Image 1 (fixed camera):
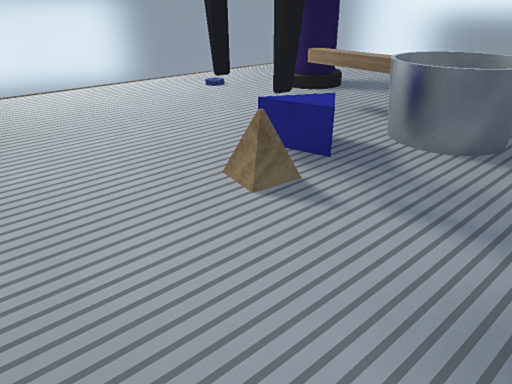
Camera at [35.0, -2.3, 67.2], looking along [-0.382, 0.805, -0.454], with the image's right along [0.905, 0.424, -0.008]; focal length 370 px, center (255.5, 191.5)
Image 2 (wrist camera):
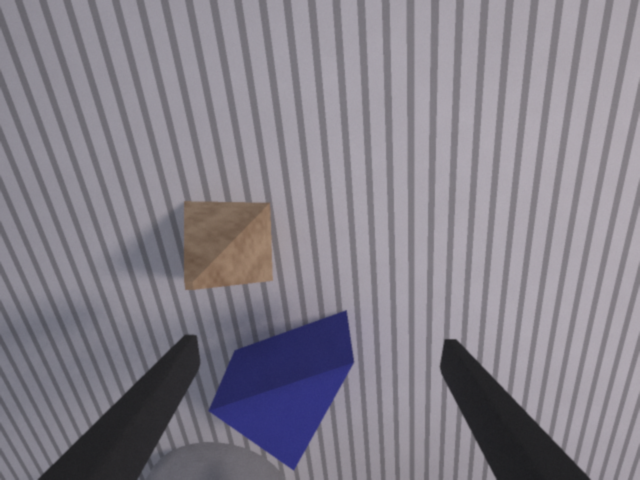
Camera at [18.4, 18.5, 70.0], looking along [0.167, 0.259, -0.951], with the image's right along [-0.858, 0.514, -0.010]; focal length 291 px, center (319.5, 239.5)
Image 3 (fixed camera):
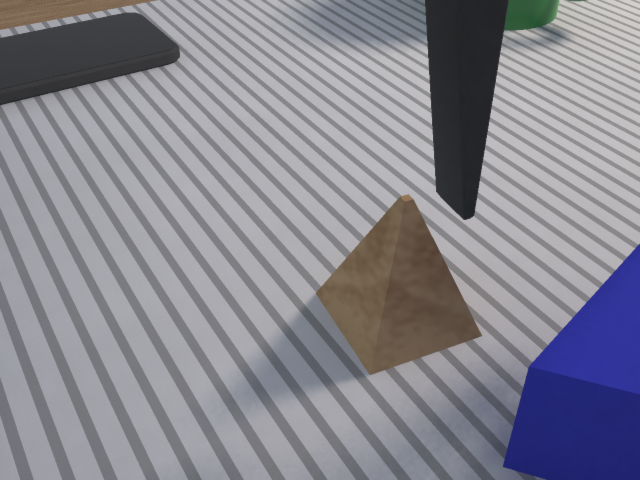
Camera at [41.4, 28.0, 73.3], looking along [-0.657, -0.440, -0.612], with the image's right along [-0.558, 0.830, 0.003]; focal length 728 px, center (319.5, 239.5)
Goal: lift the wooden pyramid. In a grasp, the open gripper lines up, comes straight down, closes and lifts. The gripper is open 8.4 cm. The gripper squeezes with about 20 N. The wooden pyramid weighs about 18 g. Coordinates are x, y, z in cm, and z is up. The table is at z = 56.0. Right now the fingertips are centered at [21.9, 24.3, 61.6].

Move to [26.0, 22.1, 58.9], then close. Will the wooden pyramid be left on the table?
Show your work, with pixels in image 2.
Open fingertips: [121, 312] and [312, 315]
Their height above the table: 2.9 cm
Way in: clear.
Between the pads: nothing. They close 0.7 cm to the side of it.
Answer: Yes.

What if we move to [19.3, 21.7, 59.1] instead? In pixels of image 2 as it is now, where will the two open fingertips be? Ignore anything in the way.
[236, 231] and [452, 234]

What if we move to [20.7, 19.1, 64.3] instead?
[34, 228] and [445, 234]
